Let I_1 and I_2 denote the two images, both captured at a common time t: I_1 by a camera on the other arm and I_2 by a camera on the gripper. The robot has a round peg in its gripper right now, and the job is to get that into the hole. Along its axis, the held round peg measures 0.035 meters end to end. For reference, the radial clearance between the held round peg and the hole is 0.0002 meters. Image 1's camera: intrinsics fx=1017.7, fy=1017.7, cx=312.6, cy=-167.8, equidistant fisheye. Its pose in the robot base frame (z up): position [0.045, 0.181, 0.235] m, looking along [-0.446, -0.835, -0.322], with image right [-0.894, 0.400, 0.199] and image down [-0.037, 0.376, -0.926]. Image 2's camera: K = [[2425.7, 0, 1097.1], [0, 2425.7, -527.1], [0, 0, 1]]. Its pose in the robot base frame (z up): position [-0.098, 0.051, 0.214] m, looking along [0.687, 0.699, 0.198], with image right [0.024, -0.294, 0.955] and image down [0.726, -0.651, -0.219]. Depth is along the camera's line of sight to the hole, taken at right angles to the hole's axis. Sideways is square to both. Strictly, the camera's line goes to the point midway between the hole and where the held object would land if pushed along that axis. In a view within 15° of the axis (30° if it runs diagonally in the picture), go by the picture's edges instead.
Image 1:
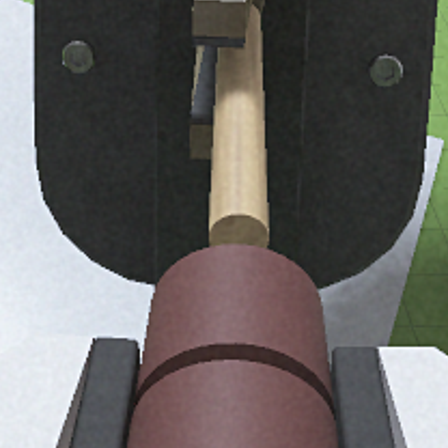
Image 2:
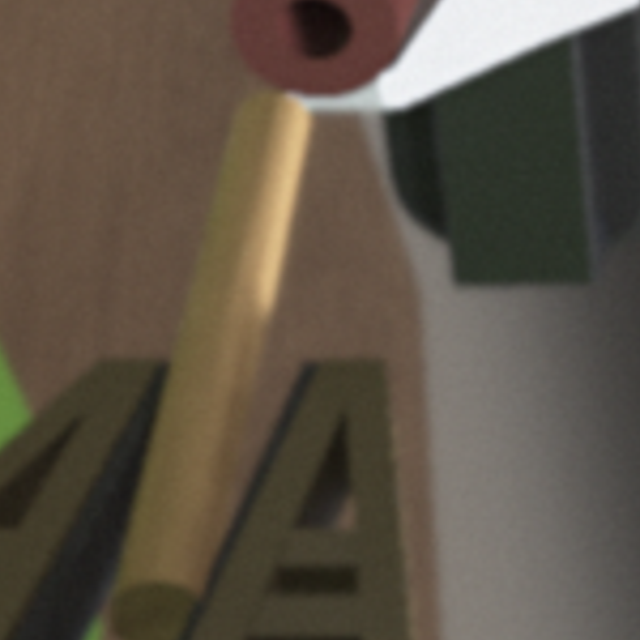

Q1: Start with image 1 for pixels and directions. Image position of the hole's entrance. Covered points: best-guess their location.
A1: x=236, y=316
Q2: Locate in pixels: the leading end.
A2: x=238, y=237
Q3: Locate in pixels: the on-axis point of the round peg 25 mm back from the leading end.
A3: x=239, y=67
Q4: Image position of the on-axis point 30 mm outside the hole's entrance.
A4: x=242, y=119
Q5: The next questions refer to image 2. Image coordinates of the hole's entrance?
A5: x=315, y=27
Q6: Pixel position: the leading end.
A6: x=271, y=122
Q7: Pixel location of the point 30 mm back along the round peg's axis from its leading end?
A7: x=178, y=526
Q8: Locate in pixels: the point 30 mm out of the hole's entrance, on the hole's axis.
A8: x=155, y=377
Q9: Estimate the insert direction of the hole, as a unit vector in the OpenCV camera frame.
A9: [-0.05, -0.35, 0.94]
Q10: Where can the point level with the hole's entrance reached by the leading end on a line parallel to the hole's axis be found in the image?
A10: x=315, y=27
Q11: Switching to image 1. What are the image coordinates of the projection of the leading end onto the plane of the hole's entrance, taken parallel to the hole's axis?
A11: x=236, y=316
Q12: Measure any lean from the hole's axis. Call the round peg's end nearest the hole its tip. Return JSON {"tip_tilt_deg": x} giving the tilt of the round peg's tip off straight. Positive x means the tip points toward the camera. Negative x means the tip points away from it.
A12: {"tip_tilt_deg": -7}
